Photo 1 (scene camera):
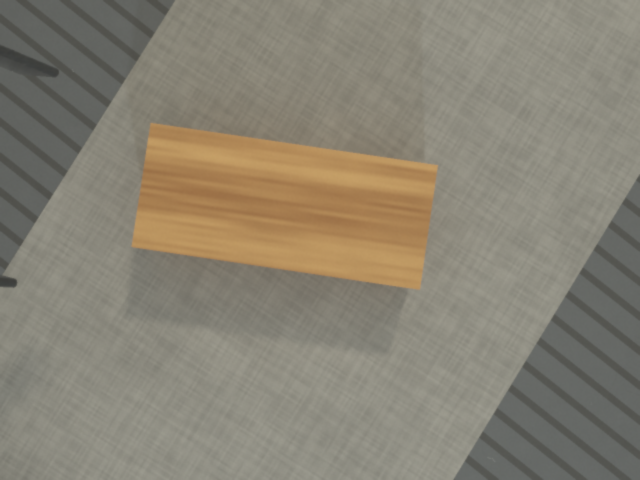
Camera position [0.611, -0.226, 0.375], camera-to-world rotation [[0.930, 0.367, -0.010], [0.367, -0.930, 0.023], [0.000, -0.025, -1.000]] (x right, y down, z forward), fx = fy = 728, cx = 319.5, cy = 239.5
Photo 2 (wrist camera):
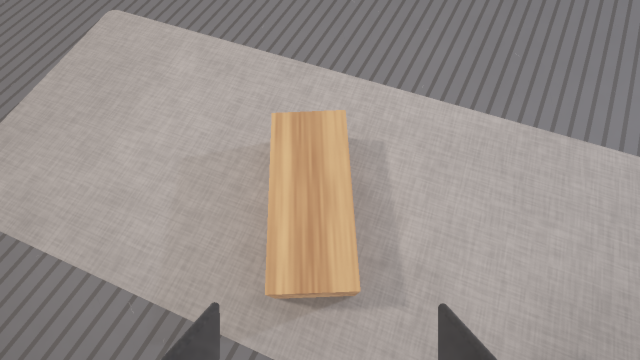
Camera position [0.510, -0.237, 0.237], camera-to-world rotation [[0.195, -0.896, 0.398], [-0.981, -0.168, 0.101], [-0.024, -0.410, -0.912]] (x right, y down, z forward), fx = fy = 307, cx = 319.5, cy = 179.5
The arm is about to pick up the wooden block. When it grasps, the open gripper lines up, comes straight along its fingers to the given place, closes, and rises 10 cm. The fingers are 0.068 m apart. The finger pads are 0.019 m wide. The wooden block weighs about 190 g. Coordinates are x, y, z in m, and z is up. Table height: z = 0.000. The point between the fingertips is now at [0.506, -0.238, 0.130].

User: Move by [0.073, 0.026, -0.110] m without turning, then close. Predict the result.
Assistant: It's held firmly, and lifts cleanly.

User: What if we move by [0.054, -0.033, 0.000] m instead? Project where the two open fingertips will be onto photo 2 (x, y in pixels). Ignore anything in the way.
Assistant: [349, 192] and [533, 192]

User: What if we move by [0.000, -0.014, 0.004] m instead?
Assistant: [259, 341] and [488, 343]

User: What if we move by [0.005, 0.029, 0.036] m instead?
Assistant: [54, 283] and [356, 284]
